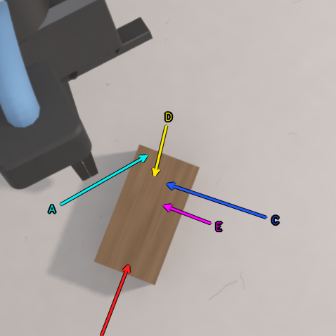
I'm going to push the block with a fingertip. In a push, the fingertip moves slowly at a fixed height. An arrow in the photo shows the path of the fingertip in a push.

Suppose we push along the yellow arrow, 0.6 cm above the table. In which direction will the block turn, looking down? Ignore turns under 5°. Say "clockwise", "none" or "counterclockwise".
none
